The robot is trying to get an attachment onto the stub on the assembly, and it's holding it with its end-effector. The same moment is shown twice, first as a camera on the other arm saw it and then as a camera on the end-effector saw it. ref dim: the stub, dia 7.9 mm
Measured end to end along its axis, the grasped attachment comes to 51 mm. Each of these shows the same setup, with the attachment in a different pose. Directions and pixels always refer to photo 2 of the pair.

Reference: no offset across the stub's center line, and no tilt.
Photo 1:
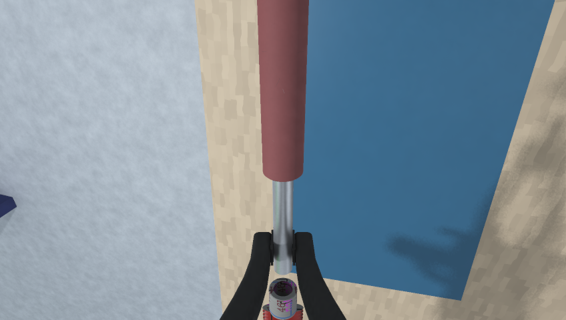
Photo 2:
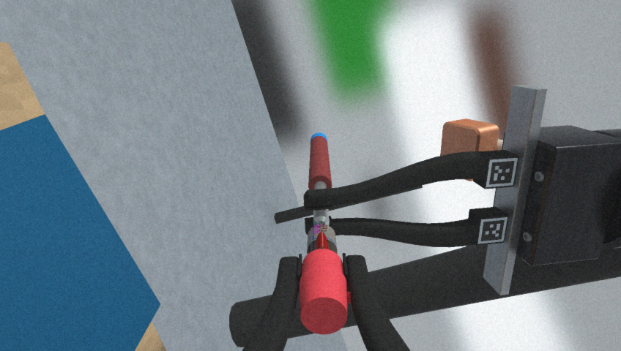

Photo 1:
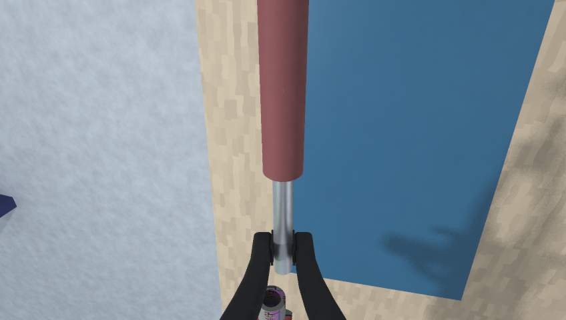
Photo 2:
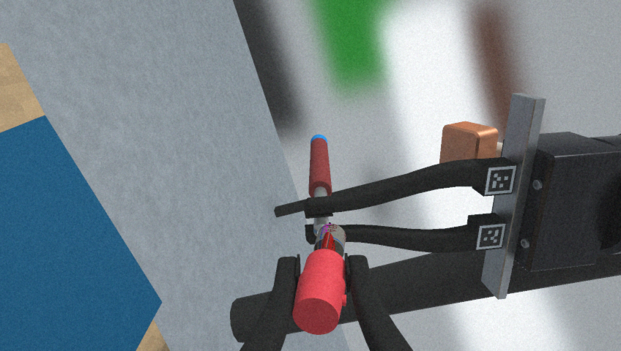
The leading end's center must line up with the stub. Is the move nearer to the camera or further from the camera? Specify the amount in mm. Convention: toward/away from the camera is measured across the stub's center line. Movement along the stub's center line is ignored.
5.1 mm further
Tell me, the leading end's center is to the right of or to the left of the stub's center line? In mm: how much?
4.8 mm right
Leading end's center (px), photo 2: x=331, y=235
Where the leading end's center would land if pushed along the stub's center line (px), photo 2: x=330, y=223

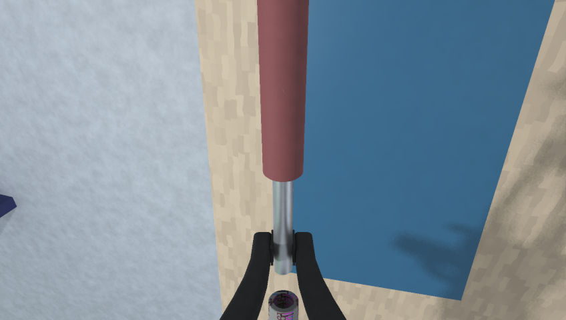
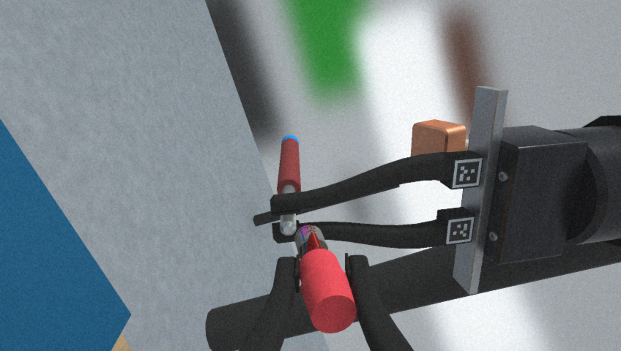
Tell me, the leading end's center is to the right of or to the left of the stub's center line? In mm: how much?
9.4 mm right
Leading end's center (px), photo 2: x=308, y=237
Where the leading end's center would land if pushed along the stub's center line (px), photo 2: x=307, y=229

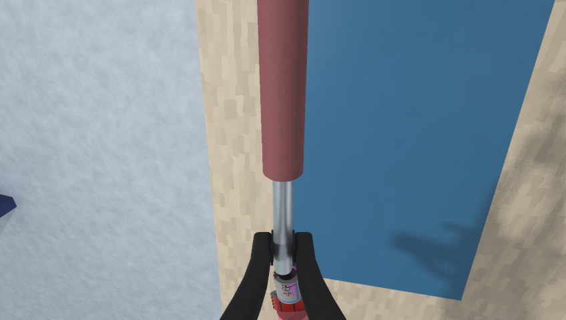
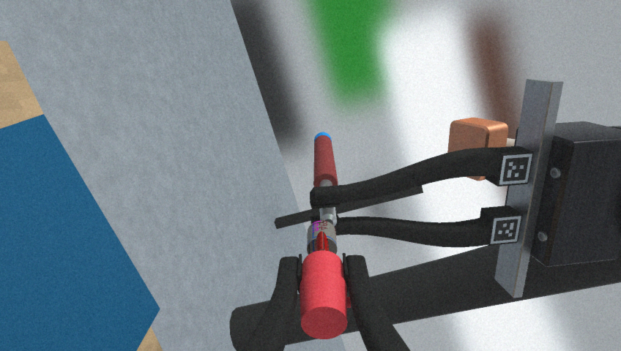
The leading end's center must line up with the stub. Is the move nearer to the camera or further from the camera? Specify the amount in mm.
1.8 mm nearer
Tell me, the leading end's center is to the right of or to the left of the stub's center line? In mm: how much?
3.4 mm left
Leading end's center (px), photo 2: x=321, y=231
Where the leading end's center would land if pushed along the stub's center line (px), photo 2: x=321, y=226

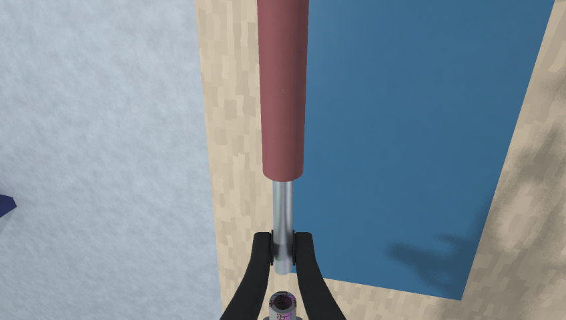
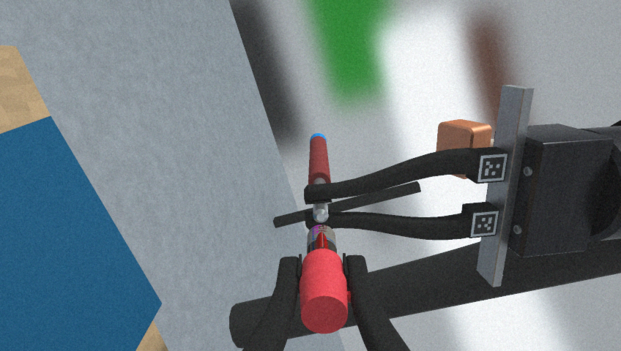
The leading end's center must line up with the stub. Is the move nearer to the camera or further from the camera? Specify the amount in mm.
0.1 mm further
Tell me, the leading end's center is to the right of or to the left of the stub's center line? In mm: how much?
0.1 mm left
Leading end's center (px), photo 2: x=321, y=237
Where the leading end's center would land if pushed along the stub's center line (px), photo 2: x=320, y=217

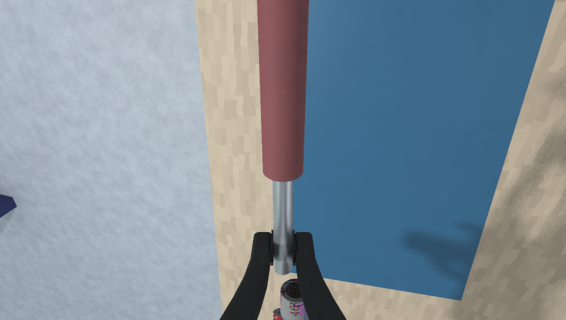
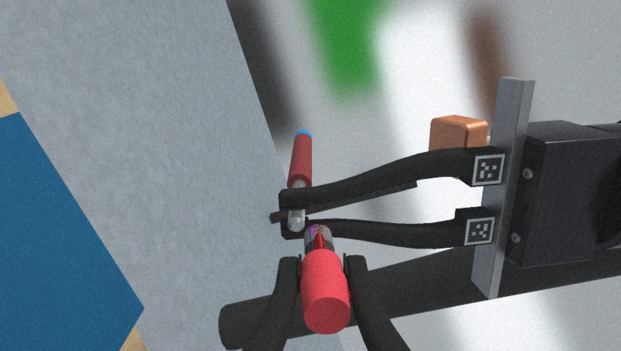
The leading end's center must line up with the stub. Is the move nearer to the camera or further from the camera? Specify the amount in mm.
4.7 mm nearer
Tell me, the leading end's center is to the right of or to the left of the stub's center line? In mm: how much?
10.0 mm right
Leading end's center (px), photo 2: x=317, y=236
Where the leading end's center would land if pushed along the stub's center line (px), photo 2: x=317, y=235
